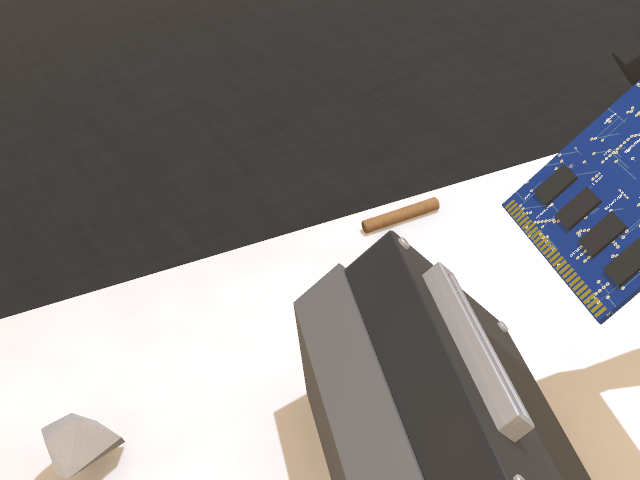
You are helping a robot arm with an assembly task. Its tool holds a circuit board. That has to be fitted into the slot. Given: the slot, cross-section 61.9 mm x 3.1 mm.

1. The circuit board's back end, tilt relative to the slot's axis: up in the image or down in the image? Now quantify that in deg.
Up, 3°
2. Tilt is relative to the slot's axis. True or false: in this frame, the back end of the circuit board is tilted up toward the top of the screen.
True
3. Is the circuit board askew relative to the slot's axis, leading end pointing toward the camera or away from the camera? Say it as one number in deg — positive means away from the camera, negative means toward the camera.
-3
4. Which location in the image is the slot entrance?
(483, 336)
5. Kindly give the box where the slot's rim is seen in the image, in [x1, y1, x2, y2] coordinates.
[445, 269, 527, 416]
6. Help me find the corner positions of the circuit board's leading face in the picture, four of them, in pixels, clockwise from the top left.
(502, 206), (505, 209), (598, 322), (595, 319)
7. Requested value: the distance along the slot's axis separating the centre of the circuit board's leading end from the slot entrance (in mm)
27.6 mm
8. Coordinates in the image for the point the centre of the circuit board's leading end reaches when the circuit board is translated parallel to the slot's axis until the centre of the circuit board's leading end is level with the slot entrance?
(471, 319)
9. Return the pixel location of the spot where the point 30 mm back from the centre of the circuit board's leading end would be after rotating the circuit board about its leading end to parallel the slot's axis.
(632, 190)
